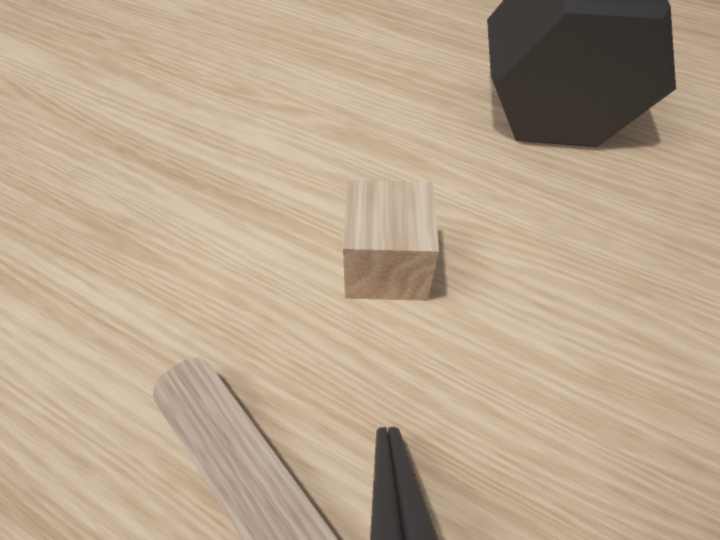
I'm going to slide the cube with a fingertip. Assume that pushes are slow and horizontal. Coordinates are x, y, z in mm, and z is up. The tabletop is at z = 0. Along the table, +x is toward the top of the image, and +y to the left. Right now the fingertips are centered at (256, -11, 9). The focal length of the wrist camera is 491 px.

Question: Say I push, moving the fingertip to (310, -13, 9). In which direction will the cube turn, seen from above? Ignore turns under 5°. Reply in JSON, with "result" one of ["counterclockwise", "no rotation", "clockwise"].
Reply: {"result": "no rotation"}

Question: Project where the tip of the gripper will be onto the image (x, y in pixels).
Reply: (388, 278)

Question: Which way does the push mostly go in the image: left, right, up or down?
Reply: up

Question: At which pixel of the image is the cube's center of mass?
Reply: (388, 241)

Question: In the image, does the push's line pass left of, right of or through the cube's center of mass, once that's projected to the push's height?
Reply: Through it
